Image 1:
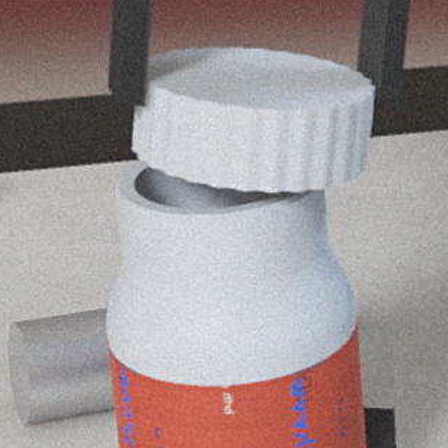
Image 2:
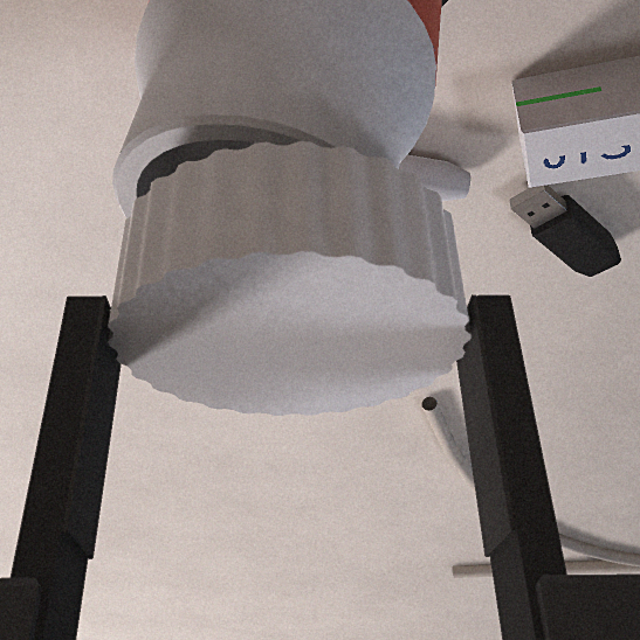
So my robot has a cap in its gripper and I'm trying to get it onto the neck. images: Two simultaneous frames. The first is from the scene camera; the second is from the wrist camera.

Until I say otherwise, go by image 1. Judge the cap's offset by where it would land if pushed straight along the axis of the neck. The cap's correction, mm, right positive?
-7.4 mm

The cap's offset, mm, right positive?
7.4 mm

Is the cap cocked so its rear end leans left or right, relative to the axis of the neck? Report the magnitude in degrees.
9° right

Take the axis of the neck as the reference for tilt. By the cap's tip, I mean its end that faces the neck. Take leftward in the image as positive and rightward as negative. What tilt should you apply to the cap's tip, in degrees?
-9°

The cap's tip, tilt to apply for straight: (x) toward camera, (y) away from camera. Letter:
y
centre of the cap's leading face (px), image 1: (249, 152)
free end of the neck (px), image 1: (218, 175)
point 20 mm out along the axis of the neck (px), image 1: (211, 90)
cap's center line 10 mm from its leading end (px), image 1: (253, 109)
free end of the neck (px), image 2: (250, 218)
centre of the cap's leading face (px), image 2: (289, 250)
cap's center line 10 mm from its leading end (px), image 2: (289, 304)
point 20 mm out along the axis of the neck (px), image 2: (224, 325)
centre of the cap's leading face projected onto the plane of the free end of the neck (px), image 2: (294, 227)
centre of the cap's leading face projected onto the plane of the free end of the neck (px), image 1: (251, 171)

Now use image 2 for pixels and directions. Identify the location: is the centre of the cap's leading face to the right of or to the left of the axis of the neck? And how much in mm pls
7.4 mm right
